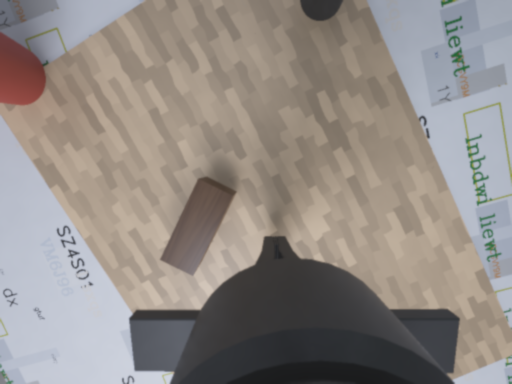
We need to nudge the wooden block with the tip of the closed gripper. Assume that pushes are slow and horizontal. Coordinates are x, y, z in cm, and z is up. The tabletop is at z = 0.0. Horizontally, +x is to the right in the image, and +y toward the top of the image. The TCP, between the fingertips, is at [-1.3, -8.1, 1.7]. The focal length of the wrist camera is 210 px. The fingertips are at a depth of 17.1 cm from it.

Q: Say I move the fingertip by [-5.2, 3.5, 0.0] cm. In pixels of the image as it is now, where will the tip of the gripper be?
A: [210, 206]

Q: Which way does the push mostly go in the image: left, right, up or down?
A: left

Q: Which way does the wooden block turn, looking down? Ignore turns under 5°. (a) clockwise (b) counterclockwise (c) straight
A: b
